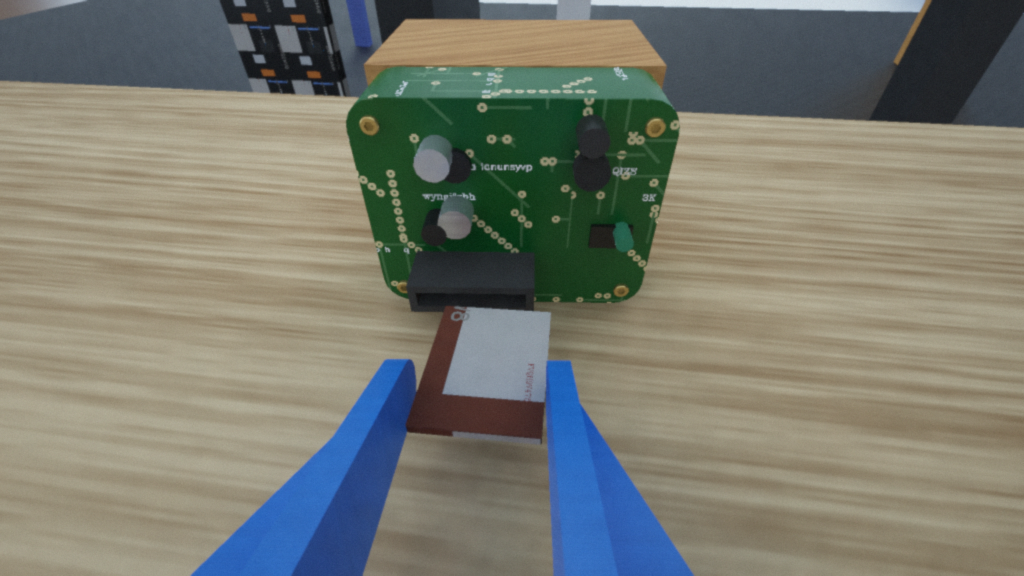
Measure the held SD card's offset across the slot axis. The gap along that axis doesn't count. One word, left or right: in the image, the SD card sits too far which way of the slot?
right

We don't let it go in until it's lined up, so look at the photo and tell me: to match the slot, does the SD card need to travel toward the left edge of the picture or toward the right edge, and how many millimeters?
Toward the left edge, 6.5 mm

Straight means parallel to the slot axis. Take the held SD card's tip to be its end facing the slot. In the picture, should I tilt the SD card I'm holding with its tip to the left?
Yes

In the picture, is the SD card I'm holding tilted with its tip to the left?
No

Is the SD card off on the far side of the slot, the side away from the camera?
No

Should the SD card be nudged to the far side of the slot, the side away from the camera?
Yes

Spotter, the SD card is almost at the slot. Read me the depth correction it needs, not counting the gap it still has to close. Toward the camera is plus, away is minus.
-2.5 mm
